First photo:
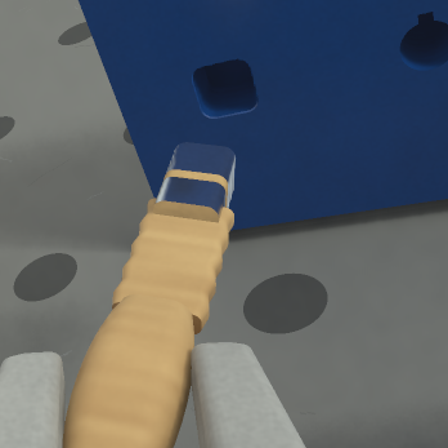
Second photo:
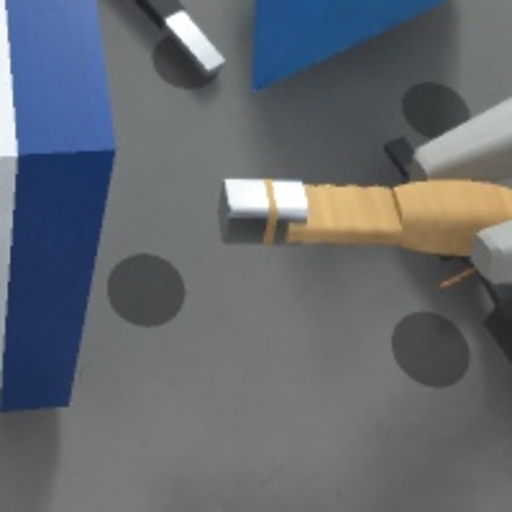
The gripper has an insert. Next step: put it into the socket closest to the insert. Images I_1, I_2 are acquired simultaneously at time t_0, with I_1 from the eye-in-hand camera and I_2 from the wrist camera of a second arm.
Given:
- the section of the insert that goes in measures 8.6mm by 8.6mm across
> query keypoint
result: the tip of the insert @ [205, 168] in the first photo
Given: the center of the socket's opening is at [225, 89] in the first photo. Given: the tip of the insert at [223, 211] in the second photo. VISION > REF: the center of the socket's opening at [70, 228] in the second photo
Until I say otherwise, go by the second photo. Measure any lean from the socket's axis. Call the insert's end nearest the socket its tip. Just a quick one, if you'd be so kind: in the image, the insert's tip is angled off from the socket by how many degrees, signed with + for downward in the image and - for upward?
-4.9°
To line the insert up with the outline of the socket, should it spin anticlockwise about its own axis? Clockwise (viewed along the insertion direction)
yes
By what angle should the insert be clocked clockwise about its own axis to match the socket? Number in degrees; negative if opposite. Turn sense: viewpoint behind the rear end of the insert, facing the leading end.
-16.7
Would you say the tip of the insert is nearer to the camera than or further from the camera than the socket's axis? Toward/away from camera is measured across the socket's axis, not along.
nearer
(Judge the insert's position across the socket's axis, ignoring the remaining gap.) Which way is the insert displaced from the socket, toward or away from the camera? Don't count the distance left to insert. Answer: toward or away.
toward
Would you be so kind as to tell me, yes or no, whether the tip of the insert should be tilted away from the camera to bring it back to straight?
No
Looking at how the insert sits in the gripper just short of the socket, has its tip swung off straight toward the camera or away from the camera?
Its tip has swung 2.6° away from the camera.
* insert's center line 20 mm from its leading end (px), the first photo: [173, 265]
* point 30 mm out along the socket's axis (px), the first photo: [205, 203]
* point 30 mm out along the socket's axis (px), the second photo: [248, 217]
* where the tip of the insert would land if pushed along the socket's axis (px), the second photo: [71, 220]
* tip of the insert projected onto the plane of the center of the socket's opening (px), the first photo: [221, 75]
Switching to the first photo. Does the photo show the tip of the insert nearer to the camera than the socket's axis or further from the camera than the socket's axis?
nearer
